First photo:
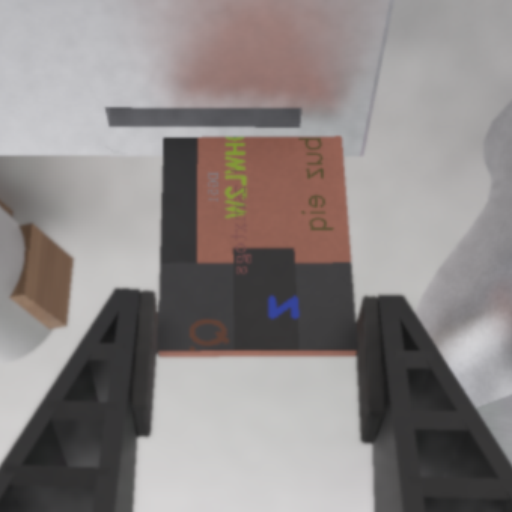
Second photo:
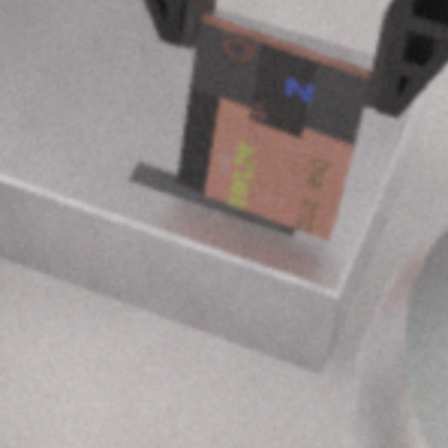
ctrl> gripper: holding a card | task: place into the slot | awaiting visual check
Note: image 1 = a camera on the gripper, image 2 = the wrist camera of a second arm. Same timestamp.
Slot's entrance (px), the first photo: (203, 117)
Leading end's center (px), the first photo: (252, 140)
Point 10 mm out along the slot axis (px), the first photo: (201, 180)
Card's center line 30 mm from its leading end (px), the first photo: (257, 339)
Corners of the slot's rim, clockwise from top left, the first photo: (104, 107), (302, 107), (300, 127), (108, 126)
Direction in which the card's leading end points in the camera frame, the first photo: [0.00, -0.89, 0.45]
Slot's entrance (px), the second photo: (214, 198)
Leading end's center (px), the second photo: (253, 208)
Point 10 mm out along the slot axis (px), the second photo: (218, 153)
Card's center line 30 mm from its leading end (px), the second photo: (283, 56)
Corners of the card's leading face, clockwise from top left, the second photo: (181, 175), (333, 233), (328, 242), (175, 184)
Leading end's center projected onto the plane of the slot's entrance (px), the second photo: (252, 219)
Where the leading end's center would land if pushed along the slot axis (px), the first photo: (252, 124)
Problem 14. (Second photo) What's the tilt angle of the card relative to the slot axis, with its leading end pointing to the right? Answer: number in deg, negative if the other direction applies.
-2
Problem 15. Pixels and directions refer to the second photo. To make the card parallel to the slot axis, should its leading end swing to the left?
No
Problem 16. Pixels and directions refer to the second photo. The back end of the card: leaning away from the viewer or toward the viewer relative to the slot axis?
Away
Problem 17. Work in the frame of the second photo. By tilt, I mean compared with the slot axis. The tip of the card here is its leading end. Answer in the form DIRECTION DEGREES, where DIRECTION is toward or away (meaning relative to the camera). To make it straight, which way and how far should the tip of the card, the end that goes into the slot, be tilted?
away 2
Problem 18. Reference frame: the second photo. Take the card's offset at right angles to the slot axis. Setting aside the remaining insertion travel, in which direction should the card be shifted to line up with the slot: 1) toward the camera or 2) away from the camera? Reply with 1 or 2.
2
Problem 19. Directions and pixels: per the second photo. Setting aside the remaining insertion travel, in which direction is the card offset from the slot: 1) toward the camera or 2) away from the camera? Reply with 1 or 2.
1
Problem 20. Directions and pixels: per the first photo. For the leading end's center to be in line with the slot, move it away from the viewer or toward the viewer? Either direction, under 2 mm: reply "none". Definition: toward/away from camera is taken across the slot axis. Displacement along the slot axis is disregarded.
none
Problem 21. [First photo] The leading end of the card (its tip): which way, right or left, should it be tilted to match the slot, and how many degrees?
Right, 2°
